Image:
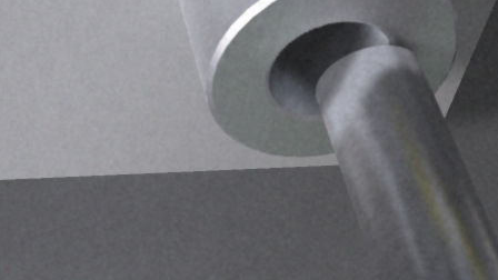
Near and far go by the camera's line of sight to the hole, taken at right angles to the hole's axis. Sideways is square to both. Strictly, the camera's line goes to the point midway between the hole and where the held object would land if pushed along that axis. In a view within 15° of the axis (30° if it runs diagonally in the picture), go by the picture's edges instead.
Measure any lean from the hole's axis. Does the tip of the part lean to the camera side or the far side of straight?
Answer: It leans to the camera side, by 6°.

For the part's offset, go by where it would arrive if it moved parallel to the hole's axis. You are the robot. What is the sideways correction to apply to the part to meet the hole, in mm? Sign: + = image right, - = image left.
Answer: -2 mm

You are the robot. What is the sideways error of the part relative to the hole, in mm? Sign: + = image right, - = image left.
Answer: +2 mm

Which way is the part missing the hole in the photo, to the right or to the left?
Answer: It's missing it to the right.

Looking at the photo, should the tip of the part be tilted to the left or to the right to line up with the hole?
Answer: To the left.

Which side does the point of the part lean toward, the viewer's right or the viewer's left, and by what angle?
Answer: The viewer's right, 3°

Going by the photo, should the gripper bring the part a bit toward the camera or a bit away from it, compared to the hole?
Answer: A bit toward the camera, 2 mm.
